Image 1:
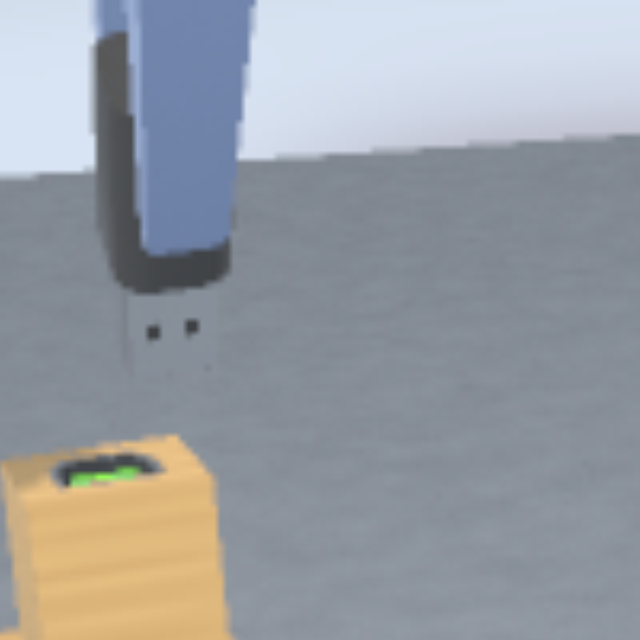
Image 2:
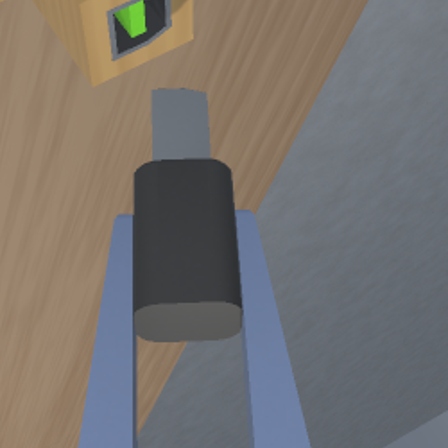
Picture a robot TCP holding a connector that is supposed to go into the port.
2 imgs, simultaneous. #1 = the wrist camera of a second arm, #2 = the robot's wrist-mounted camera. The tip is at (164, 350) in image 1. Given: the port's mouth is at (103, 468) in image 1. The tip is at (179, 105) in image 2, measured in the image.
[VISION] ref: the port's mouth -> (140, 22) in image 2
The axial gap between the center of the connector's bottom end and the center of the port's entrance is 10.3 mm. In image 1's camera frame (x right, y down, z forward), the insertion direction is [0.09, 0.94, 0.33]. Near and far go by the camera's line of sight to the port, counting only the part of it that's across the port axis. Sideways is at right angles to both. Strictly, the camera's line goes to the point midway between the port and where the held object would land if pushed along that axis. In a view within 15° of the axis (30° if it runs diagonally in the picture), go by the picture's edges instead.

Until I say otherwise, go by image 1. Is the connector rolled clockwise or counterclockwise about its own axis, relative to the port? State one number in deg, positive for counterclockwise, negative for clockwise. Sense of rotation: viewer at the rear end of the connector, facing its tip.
0
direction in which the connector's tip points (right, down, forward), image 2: [-0.03, -0.80, 0.60]

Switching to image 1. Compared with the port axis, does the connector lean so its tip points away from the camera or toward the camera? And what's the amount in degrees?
away, 29°

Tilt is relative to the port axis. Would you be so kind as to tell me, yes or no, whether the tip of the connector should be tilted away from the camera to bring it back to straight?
No
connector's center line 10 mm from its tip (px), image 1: (163, 266)
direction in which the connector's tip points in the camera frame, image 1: [-0.03, 0.67, 0.75]
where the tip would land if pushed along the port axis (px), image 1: (175, 458)
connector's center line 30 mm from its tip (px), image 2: (188, 313)

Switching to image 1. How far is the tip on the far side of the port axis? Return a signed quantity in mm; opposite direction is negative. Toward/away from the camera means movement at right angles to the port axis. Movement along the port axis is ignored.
1

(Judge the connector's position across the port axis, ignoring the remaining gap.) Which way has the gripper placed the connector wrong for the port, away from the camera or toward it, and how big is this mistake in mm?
Away from the camera, 1 mm.
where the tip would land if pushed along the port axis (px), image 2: (141, 55)
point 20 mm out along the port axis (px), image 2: (220, 126)

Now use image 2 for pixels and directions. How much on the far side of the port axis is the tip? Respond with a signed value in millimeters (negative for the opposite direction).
6
